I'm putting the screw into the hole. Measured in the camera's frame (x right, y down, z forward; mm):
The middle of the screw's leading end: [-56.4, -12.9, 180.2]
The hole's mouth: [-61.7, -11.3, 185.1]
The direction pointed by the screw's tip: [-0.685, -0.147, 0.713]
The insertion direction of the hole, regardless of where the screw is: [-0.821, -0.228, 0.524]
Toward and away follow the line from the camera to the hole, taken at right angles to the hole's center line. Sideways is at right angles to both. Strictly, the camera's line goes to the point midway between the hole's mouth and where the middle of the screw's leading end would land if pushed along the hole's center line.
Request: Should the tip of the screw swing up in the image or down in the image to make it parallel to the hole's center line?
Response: up

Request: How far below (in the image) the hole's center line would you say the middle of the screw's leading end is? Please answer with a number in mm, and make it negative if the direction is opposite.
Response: -2.9

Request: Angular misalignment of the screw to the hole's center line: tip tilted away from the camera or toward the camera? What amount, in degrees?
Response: away, 14.0 degrees

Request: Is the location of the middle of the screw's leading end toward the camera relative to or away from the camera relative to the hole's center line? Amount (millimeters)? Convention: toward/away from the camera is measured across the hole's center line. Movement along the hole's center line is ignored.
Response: toward, 1.8 mm
